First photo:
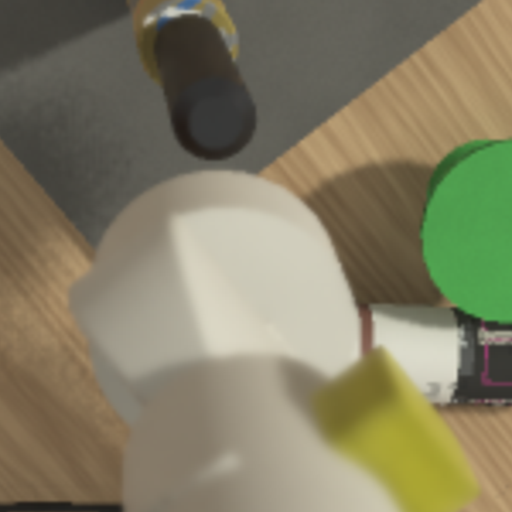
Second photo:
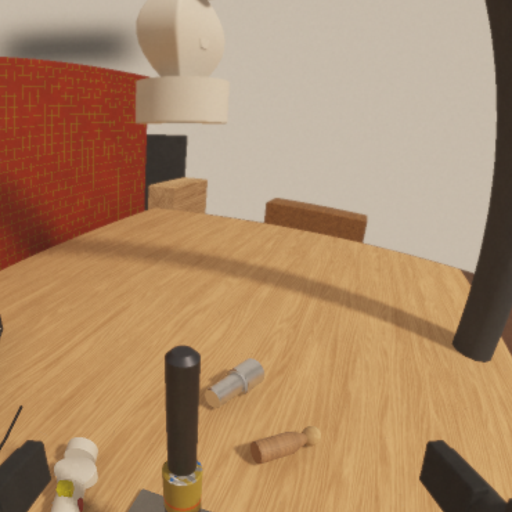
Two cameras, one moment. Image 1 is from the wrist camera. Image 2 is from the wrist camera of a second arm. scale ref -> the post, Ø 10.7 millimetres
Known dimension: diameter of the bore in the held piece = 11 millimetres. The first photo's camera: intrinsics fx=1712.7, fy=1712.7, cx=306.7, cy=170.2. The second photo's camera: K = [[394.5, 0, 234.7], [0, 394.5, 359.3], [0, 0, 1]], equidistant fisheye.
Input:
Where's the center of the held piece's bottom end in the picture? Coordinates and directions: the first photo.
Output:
x=215, y=289
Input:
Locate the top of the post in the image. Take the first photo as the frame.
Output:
x=215, y=122
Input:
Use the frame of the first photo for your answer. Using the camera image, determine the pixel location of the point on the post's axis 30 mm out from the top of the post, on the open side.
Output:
x=238, y=187
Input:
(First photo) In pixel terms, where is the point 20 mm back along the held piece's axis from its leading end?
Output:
x=232, y=381
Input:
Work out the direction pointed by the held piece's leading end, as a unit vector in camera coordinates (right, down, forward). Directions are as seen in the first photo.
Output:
[-0.12, -0.29, 0.95]
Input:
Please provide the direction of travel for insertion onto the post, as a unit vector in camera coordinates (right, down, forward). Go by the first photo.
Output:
[-0.13, -0.26, 0.96]
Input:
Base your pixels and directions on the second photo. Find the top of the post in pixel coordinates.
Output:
x=182, y=351
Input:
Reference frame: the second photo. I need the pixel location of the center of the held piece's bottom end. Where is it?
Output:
x=181, y=122
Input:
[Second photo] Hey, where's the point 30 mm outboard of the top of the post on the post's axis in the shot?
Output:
x=185, y=251
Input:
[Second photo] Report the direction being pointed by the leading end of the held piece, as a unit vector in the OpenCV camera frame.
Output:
[-0.05, 0.83, 0.55]
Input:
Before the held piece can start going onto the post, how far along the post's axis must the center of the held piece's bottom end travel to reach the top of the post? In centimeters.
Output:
6.24 cm
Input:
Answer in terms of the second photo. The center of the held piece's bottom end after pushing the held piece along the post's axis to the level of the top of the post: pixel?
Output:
x=173, y=343
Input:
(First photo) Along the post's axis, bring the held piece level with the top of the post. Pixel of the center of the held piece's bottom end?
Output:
x=174, y=126
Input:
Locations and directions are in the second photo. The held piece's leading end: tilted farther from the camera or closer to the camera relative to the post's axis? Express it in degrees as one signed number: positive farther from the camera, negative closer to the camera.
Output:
0
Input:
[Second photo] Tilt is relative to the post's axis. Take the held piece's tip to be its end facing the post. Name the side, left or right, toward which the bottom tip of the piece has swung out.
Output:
right
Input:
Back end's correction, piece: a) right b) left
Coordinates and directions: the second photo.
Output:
a
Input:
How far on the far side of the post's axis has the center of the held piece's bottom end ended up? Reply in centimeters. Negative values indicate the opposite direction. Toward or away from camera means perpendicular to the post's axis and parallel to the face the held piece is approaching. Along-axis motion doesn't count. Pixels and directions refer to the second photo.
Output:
+0.44
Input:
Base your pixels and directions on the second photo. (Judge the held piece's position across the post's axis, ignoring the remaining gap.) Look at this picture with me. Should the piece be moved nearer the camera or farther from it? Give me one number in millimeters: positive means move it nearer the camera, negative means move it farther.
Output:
+4.4 mm
